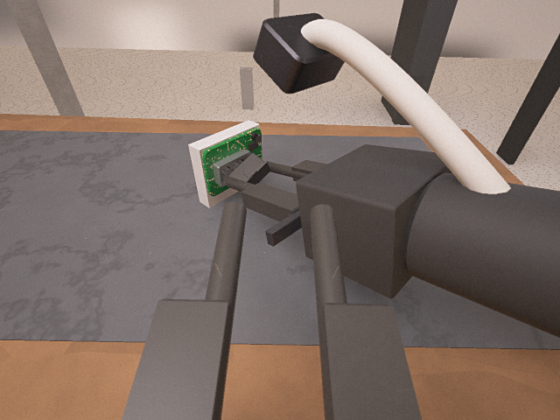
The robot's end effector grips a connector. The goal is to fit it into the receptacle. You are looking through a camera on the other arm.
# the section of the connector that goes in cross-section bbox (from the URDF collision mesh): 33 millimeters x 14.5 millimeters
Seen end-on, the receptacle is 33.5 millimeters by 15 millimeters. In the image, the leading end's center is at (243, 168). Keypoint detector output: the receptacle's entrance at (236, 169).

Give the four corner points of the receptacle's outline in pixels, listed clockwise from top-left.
(222, 169), (248, 155), (249, 169), (223, 183)

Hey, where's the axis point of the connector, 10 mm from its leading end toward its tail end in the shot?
(249, 173)

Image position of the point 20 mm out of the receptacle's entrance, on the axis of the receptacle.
(251, 176)

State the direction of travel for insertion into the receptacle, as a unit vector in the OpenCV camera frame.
[-0.76, -0.42, 0.50]

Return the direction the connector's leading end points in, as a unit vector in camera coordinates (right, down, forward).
[-0.68, -0.59, 0.44]

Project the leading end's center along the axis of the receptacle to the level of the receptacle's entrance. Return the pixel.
(240, 166)

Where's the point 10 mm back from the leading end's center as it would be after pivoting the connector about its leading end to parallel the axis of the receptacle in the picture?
(250, 171)

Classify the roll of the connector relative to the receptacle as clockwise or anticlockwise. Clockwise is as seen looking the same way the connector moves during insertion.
anticlockwise

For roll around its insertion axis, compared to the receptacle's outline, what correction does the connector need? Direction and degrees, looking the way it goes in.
Clockwise 29°

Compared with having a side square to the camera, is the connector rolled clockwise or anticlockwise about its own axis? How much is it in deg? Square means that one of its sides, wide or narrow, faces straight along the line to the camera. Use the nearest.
10 deg clockwise

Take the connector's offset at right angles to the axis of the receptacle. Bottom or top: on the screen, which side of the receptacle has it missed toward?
top

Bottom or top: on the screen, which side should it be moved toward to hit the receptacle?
bottom

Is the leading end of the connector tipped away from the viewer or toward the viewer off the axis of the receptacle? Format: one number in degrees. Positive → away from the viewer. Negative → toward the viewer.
-3

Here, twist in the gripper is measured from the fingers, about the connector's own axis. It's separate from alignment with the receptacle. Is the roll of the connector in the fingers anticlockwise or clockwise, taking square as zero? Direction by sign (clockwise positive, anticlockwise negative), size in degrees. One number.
-29

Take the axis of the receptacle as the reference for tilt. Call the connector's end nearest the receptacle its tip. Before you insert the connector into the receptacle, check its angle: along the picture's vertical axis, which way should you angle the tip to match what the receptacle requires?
Down

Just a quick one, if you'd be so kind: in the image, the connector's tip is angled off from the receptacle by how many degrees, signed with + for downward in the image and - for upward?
-11°

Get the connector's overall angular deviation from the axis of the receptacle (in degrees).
12
